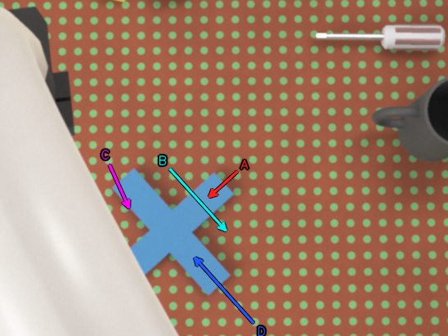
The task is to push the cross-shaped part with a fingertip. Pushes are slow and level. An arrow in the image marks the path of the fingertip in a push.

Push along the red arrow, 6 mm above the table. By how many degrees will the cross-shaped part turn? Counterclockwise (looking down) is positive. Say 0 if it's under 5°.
0
